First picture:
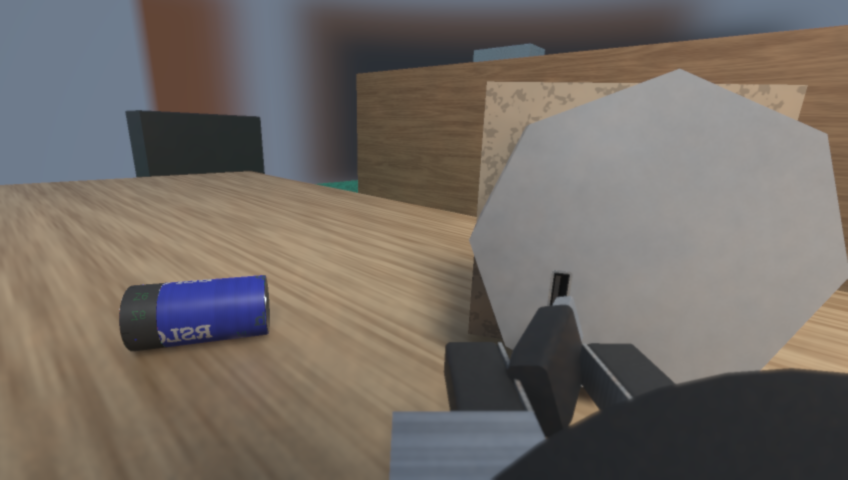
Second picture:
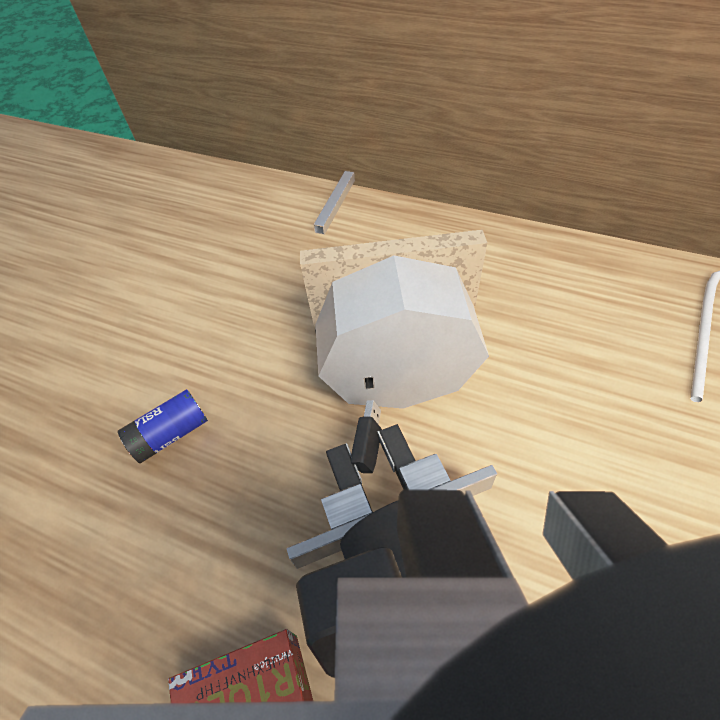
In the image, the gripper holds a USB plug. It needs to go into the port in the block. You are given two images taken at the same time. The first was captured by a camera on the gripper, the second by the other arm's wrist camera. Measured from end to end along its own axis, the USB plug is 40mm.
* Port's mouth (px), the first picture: (559, 291)
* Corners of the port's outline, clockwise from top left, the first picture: (554, 272), (570, 273), (564, 310), (549, 308)
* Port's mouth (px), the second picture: (369, 383)
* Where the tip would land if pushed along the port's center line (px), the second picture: (371, 383)
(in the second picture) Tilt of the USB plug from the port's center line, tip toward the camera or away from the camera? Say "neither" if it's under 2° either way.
neither
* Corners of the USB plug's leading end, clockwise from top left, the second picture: (366, 400), (373, 399), (381, 410), (374, 410)
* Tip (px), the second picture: (374, 405)
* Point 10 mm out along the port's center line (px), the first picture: (563, 304)
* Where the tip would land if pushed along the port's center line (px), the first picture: (563, 294)
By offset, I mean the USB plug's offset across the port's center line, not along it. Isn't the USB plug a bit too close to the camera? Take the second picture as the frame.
No
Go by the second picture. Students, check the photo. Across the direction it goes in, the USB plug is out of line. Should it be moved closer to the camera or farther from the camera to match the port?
Closer
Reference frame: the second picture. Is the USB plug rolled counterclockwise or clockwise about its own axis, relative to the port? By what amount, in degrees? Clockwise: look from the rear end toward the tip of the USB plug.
Counterclockwise, 21°
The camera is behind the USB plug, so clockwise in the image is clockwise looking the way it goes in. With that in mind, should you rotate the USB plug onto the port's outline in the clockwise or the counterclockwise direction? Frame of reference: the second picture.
Rotate it in the clockwise direction.
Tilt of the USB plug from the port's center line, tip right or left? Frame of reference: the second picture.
Right
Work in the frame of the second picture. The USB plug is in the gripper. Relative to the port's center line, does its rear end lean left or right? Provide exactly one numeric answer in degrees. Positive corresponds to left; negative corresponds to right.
16
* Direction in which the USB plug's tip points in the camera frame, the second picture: [0.18, -0.82, 0.54]
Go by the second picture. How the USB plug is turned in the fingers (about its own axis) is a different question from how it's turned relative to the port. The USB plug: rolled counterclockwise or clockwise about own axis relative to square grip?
Counterclockwise
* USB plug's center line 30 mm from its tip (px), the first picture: (546, 374)
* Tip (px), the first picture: (569, 316)
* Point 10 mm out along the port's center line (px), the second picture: (371, 397)
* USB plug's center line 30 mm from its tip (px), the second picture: (365, 451)
